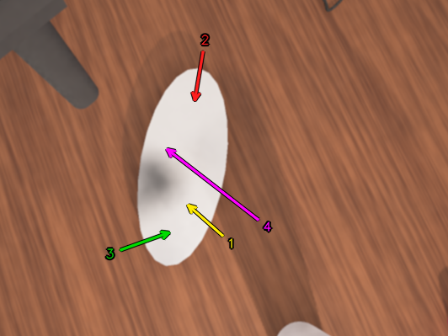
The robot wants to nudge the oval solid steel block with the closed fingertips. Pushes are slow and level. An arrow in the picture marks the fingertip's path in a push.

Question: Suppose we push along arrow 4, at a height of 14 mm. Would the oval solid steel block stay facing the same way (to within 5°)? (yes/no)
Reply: yes
